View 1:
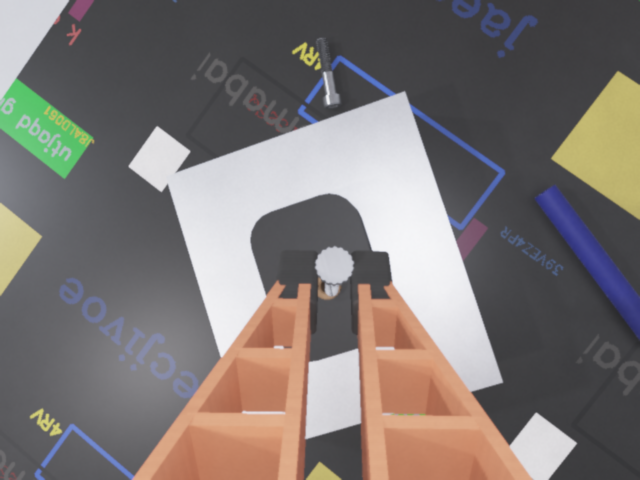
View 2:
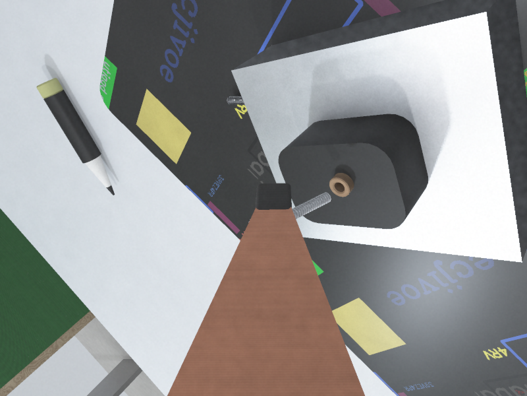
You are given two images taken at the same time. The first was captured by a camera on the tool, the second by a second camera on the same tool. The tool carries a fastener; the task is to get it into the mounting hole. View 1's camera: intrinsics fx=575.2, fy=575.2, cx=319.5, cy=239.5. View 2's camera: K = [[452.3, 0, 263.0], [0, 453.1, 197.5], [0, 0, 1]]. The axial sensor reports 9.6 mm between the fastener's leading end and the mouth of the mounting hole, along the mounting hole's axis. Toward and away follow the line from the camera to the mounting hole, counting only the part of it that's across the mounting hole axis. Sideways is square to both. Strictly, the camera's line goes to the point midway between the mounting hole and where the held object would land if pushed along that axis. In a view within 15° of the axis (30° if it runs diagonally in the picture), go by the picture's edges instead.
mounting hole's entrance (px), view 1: (326, 286)
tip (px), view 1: (331, 290)
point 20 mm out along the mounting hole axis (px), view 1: (318, 290)
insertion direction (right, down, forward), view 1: [0.13, 0.02, 0.99]
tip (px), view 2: (327, 196)
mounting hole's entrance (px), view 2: (338, 187)
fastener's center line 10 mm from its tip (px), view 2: (307, 206)
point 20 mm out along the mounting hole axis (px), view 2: (311, 218)
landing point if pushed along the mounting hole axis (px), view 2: (340, 182)
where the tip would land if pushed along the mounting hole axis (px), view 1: (334, 288)
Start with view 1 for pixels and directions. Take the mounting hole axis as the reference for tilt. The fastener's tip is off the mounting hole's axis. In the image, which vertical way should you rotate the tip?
Up
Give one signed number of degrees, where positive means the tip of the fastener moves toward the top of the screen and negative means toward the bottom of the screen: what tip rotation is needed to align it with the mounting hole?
15
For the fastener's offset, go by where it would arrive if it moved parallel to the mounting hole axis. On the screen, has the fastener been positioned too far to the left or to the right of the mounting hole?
It has been positioned too far to the right.
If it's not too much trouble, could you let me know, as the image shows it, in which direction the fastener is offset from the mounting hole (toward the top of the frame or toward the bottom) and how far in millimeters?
Toward the bottom of the frame, 1 mm
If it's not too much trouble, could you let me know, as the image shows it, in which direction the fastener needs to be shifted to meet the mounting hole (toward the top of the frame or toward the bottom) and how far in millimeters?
Toward the top of the frame, 1 mm
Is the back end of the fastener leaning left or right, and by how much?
Right, 8°
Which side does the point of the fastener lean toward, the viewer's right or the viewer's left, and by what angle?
The viewer's left, 8°
